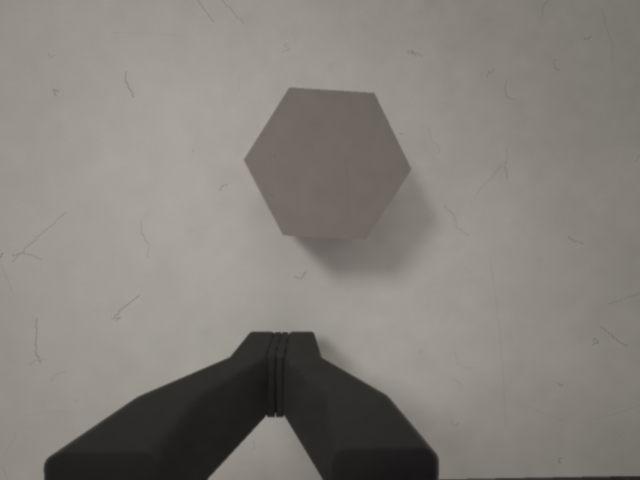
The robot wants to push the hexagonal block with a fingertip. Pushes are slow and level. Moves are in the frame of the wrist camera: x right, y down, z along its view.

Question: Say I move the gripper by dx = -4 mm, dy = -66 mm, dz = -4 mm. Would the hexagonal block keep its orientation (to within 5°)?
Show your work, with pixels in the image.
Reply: The push goes from [281, 357] to [269, 174].
In the image, it goes mostly up.
The center of mass is at [326, 171].
The push's line passes left of the center of mass.
Pushing up, left of the center of mass, turns it clockwise.
Answer: No.

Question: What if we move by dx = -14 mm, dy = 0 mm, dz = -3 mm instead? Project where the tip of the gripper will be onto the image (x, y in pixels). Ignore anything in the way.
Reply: [241, 360]
